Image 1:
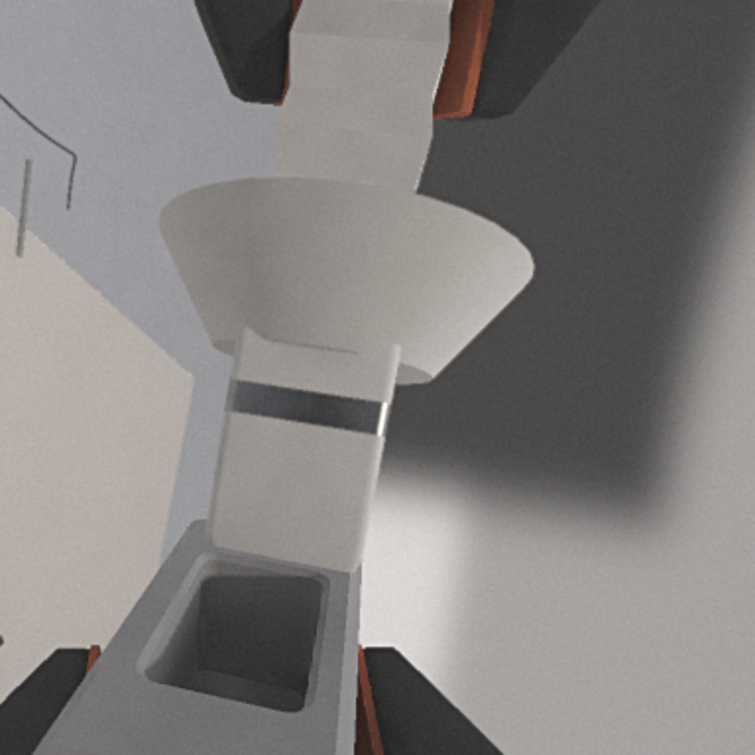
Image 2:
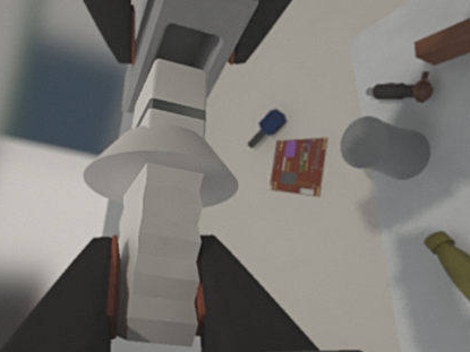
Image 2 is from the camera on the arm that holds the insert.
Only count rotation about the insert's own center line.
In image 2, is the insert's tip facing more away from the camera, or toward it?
away
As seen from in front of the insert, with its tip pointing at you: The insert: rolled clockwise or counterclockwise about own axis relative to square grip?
counterclockwise
